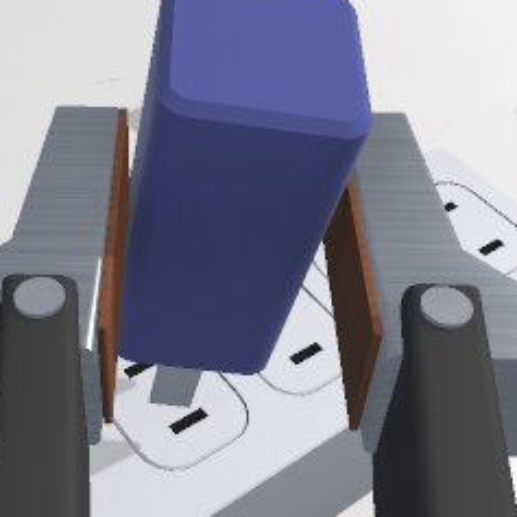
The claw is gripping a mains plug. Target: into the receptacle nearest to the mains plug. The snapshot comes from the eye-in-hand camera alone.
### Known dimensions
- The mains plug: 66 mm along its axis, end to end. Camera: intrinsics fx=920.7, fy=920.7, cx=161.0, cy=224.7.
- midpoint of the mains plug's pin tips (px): (171, 367)
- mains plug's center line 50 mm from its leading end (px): (234, 147)
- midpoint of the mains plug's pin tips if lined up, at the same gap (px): (171, 367)
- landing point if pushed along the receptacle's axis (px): (165, 392)

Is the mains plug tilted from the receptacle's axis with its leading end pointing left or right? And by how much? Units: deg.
left, 1°

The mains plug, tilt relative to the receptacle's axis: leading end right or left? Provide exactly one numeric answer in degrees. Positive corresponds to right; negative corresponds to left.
-1

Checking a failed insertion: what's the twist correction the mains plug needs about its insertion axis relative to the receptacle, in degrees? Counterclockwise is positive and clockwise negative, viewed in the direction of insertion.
39°

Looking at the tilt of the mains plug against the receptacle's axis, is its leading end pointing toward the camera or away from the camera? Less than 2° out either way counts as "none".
away

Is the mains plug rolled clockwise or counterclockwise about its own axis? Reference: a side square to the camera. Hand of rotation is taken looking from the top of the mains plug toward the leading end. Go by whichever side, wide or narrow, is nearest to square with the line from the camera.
counterclockwise

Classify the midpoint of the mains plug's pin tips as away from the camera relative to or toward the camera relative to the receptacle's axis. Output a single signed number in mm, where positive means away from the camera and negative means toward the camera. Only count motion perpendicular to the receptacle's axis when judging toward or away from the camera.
0.1
